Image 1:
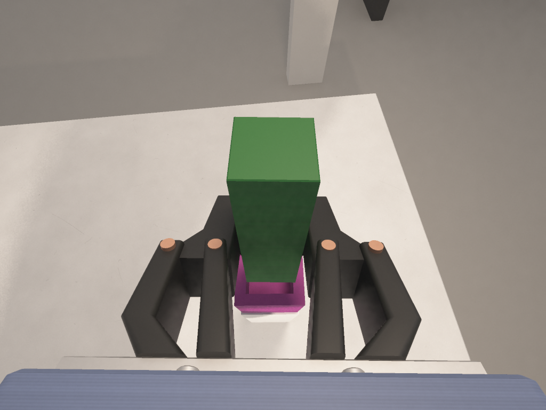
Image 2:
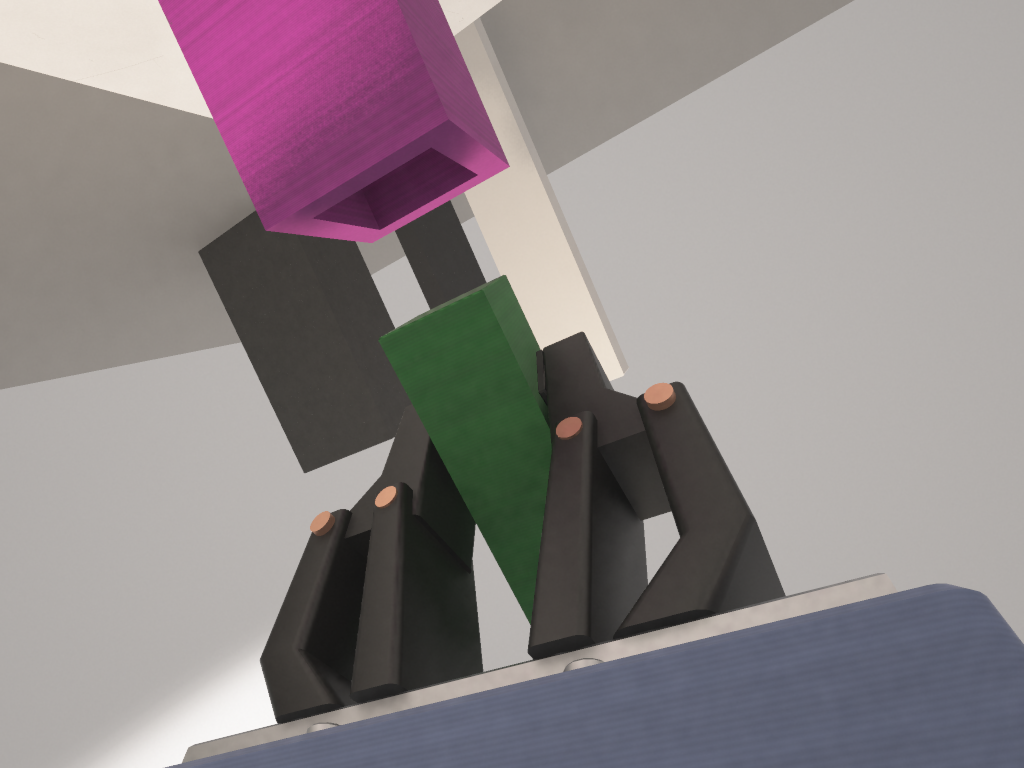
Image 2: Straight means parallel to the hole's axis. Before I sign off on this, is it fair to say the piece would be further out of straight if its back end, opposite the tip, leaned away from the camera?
Yes
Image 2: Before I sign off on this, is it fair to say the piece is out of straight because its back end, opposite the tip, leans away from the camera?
Yes
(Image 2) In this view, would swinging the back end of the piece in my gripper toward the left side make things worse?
No
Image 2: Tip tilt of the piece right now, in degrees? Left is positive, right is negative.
+2°
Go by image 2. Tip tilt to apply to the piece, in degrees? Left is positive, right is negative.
-2°
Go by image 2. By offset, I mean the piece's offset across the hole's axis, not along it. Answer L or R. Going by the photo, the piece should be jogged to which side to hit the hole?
R
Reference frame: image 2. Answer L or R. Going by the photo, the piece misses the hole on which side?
L
